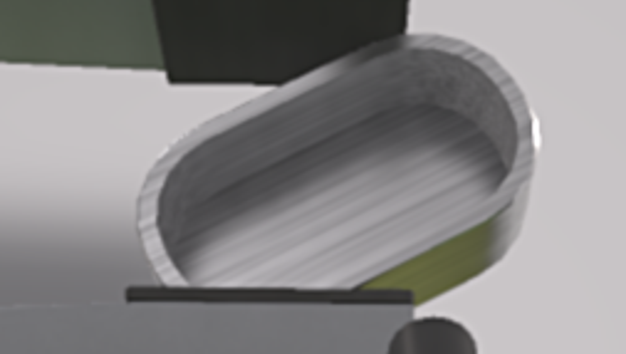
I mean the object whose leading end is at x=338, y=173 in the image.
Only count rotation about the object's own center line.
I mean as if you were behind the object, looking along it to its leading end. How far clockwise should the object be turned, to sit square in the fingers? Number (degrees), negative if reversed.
-28.3
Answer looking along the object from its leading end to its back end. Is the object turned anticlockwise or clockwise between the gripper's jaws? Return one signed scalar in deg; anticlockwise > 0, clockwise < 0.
28.3
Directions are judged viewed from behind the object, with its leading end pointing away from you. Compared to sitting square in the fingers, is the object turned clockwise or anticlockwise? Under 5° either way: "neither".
clockwise
